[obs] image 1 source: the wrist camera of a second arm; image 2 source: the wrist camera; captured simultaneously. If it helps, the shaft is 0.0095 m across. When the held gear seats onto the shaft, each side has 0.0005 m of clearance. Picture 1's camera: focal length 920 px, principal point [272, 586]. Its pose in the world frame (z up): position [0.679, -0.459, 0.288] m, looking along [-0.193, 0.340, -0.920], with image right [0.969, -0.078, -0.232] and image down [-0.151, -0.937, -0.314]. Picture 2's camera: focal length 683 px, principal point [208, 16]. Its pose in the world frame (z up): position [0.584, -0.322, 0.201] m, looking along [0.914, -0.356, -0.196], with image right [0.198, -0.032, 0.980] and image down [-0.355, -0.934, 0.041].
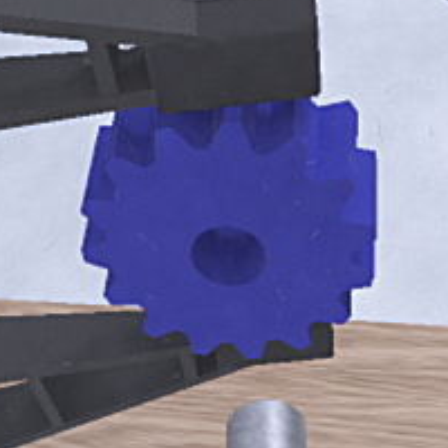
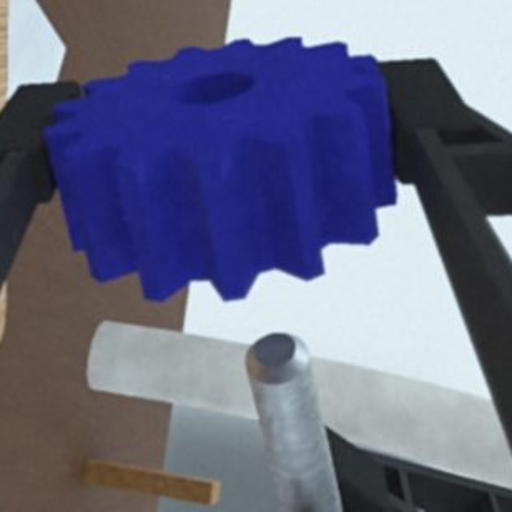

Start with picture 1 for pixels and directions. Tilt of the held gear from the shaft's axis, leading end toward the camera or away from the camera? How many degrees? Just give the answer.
away, 3°
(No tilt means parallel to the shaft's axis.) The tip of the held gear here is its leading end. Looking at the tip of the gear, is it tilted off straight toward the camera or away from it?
Away
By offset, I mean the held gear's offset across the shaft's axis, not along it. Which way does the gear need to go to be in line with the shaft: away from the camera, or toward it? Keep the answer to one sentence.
It needs to go toward the camera.
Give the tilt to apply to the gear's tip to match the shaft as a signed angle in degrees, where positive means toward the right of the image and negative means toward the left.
+5°
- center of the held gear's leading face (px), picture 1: [228, 257]
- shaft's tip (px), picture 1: [265, 417]
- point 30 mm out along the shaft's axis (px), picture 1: [258, 246]
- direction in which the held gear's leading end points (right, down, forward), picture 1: [-0.06, 0.88, -0.46]
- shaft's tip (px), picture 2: [274, 348]
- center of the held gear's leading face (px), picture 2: [231, 197]
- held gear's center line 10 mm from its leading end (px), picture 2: [218, 124]
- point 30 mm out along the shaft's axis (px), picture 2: [233, 172]
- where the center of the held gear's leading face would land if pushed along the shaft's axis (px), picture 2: [273, 373]
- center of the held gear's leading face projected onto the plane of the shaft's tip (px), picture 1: [231, 422]
